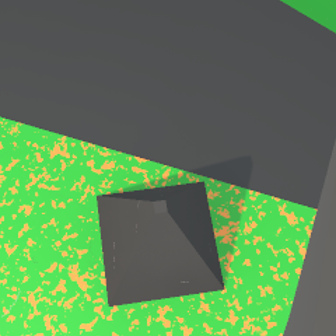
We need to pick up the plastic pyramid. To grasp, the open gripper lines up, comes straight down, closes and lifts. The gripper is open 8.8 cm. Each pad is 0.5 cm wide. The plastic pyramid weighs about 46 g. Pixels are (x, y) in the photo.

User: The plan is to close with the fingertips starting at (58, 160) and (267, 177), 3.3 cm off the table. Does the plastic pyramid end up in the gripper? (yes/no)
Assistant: no
